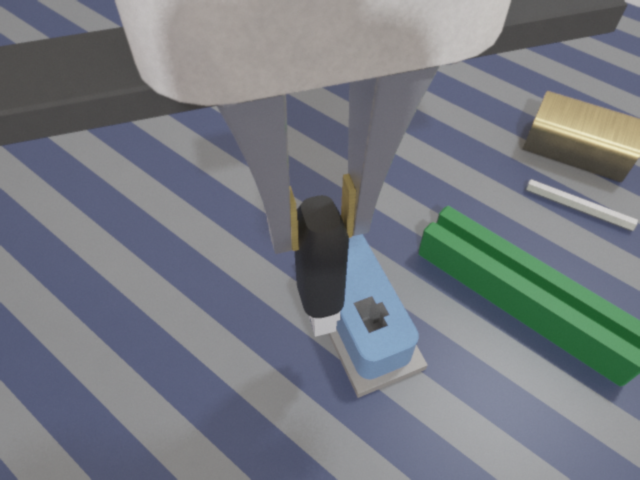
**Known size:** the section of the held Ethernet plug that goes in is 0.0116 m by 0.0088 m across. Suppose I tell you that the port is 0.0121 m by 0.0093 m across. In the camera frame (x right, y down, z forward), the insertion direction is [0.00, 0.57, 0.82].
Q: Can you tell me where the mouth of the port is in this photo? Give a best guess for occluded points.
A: (370, 314)

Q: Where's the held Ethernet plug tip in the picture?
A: (320, 317)

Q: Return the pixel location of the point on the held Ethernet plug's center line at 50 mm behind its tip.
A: (320, 219)

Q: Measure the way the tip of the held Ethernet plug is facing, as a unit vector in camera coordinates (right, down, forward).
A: [0.00, 0.57, 0.82]

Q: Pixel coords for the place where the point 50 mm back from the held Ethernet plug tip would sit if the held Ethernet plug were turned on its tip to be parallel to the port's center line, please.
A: (320, 219)

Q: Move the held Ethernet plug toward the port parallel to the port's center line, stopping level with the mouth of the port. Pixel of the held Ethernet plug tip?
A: (320, 331)

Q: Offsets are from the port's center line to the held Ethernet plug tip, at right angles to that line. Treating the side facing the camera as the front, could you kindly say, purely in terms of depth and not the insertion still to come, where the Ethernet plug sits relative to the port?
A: In front of it

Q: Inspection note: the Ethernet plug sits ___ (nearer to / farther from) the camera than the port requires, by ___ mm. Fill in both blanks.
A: Nearer to, 7.7 mm

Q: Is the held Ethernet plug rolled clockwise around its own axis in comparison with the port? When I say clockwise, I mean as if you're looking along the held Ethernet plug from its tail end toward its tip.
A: yes

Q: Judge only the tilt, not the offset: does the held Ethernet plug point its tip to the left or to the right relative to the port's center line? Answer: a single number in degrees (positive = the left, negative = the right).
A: 0
